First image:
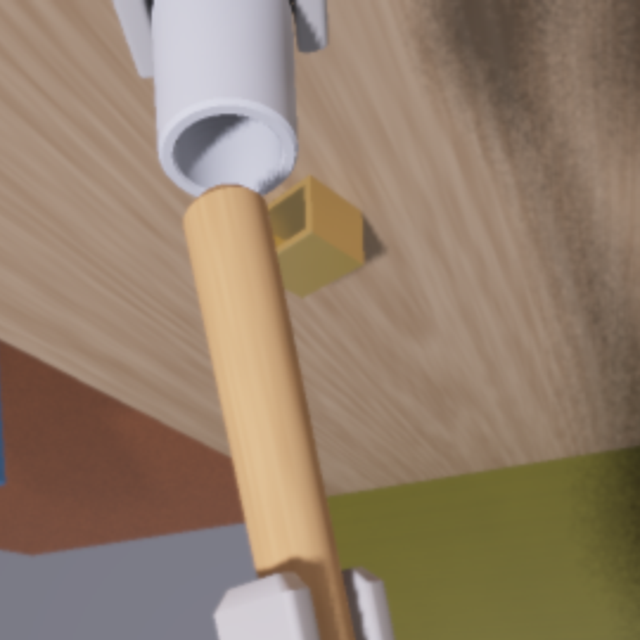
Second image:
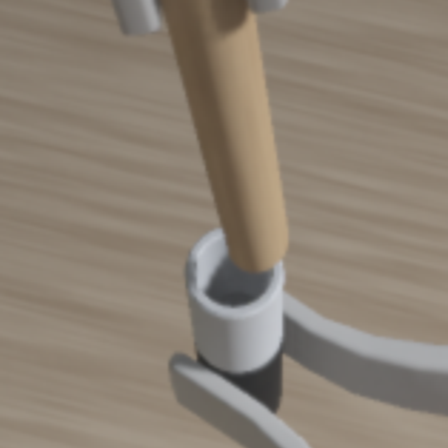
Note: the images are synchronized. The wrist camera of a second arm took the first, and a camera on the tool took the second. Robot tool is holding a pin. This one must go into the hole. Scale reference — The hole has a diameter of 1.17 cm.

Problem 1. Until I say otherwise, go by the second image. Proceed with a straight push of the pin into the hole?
Not yet. Swing the pin's back end 7° to the right and 6° away from the viewer, pivoting on its leading end. Move the pin 3.9 mm to the left and 2.8 mm away from the viewer. Then push it straight in.
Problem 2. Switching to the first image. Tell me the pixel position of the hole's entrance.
x=228, y=158
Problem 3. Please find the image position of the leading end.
x=223, y=205
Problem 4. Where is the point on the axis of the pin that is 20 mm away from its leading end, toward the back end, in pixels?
x=263, y=400
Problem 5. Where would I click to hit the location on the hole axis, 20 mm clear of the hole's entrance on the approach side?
x=237, y=346
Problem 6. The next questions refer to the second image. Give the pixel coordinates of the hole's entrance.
x=233, y=270
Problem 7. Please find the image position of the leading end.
x=258, y=246
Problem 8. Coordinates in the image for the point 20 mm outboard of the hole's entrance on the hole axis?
x=225, y=155
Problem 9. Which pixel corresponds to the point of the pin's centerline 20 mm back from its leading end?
x=235, y=137
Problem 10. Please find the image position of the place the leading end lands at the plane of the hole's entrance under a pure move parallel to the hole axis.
x=259, y=286
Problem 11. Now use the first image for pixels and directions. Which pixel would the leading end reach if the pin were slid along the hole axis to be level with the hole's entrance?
x=219, y=124
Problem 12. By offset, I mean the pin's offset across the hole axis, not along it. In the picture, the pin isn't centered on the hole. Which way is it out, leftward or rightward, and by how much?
Leftward, 0.8 mm
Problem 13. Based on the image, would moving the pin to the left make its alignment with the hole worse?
Yes
